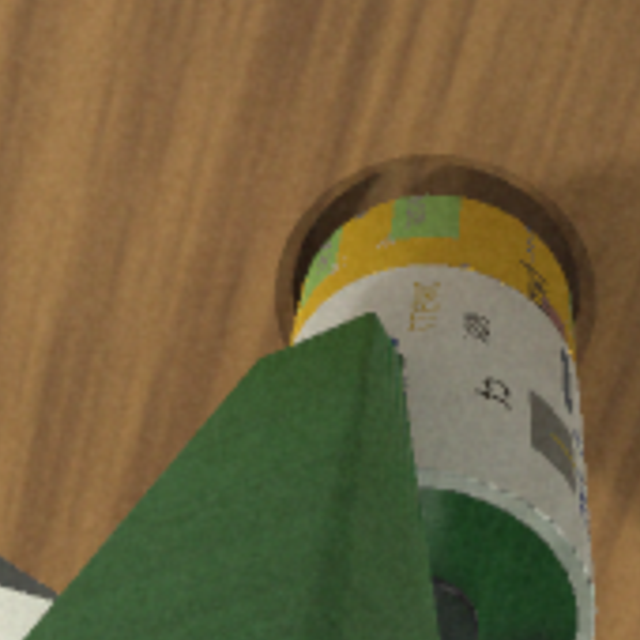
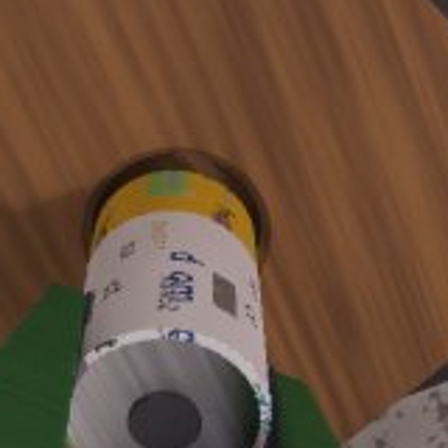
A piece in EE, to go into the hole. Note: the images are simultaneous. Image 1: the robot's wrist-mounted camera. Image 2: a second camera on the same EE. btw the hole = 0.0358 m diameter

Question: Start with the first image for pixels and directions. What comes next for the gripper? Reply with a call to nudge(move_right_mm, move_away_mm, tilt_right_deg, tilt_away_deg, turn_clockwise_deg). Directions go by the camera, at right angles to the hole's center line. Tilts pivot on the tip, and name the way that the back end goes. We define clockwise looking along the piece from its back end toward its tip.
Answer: nudge(-0.2, -0.1, 0, 0, 0)
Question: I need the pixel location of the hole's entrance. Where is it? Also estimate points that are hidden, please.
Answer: (435, 303)
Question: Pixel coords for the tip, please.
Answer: (436, 318)
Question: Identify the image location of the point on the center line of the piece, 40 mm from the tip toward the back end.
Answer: (423, 498)
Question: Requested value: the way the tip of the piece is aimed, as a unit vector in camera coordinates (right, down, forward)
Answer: [0.01, -0.37, 0.93]
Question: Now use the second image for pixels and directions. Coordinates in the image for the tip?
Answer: (174, 243)
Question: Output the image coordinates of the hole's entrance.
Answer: (176, 235)
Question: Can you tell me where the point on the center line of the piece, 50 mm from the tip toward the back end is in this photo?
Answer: (166, 380)
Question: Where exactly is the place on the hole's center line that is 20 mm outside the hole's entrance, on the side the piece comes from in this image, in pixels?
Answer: (173, 281)
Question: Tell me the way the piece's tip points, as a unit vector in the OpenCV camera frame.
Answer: [0.00, -0.36, 0.93]
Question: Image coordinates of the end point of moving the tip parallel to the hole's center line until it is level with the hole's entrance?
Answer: (174, 236)
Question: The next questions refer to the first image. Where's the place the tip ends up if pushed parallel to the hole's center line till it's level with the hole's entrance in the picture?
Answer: (437, 305)
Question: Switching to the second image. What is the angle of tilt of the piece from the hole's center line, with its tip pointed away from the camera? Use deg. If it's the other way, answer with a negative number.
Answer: 0
